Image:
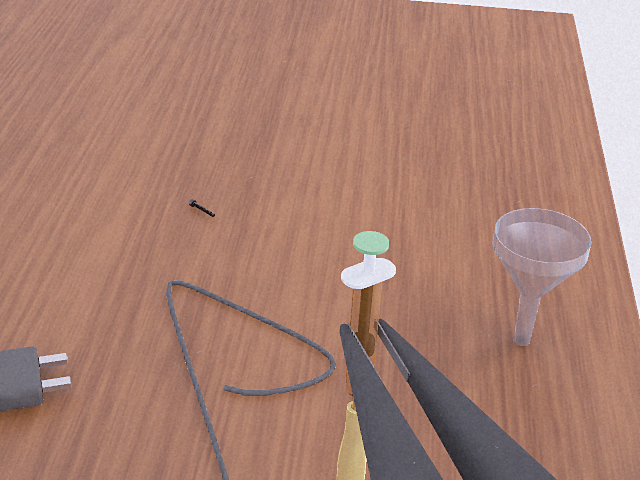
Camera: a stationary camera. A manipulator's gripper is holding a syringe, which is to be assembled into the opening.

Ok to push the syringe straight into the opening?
Yes. It's lined up and straight, so guide it straight in.
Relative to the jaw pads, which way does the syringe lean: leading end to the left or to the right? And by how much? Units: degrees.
right, 4°
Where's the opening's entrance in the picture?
[356, 406]
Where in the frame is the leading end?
[356, 406]
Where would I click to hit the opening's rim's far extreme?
[357, 402]
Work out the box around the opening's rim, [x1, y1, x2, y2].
[350, 402, 362, 410]
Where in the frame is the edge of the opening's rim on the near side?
[356, 410]
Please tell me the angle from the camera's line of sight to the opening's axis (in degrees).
46°
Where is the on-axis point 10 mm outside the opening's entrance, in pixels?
[358, 390]
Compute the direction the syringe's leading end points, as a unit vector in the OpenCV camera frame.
[-0.05, 0.81, 0.58]
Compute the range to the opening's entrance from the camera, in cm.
48.6 cm
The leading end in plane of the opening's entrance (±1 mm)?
yes
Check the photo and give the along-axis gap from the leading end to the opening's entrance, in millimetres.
0.2 mm
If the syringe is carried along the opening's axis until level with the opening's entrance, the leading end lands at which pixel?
[356, 406]
